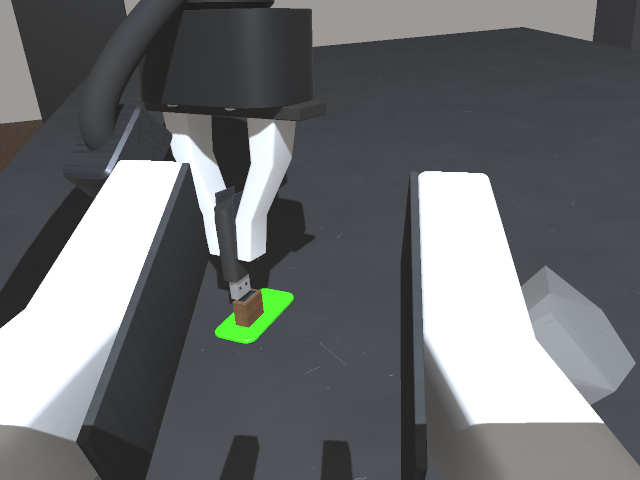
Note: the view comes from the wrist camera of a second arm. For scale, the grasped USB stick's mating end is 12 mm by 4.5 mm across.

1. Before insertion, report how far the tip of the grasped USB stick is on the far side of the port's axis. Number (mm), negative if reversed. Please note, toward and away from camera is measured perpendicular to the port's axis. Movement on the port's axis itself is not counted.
+2
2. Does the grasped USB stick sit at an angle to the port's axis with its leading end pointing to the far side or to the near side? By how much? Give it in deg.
0°
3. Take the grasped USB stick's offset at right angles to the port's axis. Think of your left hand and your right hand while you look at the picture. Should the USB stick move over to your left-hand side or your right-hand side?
It should move over to the right-hand side.
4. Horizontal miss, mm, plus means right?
-3 mm
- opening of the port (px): [247, 295]
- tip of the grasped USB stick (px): [241, 294]
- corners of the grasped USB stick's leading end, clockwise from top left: [231, 298], [244, 288], [251, 289], [238, 300]
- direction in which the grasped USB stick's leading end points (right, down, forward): [0.07, 0.91, 0.42]
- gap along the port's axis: 0 mm
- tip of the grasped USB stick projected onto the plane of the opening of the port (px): [241, 294]
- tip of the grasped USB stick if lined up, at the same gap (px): [246, 295]
